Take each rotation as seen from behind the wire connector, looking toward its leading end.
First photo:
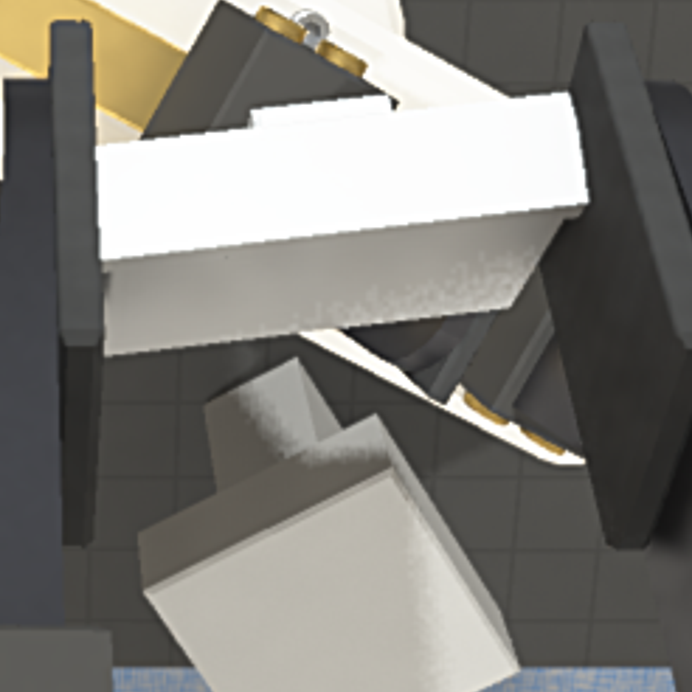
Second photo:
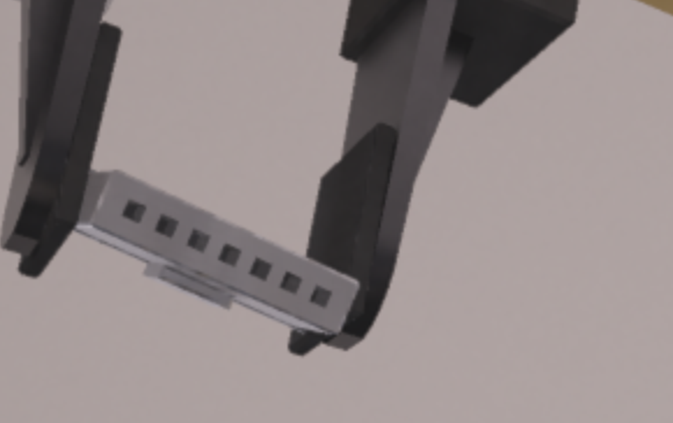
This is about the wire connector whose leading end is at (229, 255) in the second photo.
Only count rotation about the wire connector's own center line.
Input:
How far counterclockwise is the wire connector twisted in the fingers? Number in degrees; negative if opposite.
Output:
7.3

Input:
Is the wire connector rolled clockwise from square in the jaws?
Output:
no

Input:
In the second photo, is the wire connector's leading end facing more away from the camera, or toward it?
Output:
toward
